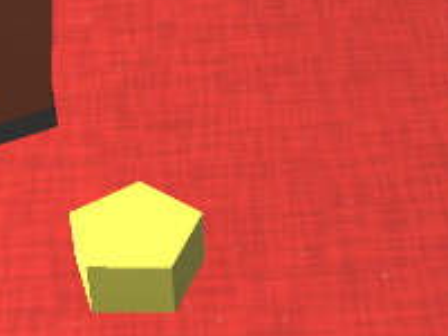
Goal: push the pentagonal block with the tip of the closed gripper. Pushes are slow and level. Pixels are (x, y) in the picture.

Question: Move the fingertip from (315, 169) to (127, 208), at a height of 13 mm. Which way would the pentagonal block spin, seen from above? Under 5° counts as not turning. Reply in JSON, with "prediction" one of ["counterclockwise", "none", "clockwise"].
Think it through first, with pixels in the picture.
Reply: In the picture, it goes mostly left.
The center of mass is at (136, 250). Projected to the push's height, it's at (135, 240).
The push's line passes above the center of mass.
Pushing left, above the center of mass, turns it counterclockwise.
Answer: {"prediction": "counterclockwise"}
